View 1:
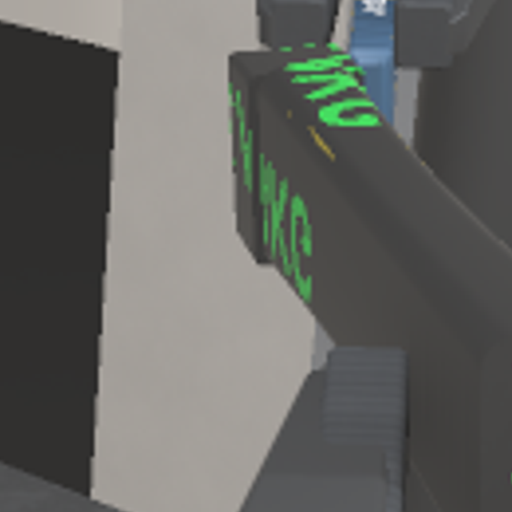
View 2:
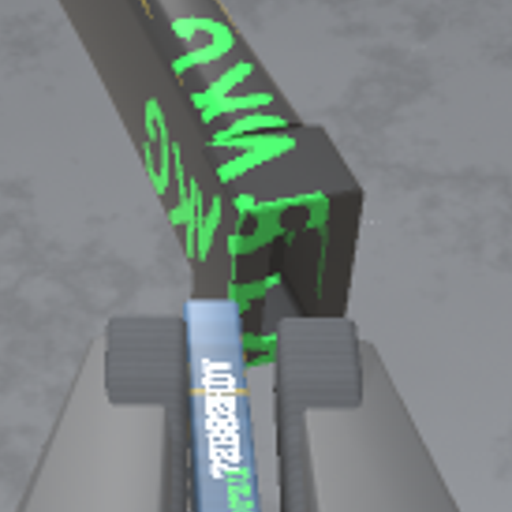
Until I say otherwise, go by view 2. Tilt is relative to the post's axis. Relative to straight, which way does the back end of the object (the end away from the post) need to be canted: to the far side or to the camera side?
Far side
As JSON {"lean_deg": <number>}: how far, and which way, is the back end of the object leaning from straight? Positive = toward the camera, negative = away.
{"lean_deg": 14}
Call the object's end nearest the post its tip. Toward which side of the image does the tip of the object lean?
Right
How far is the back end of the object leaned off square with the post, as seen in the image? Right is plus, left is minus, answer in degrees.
-16°
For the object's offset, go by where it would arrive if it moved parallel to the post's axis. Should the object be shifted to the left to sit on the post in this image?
Yes
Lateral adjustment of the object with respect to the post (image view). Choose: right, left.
Left
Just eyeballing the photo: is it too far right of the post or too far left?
It's too far right.
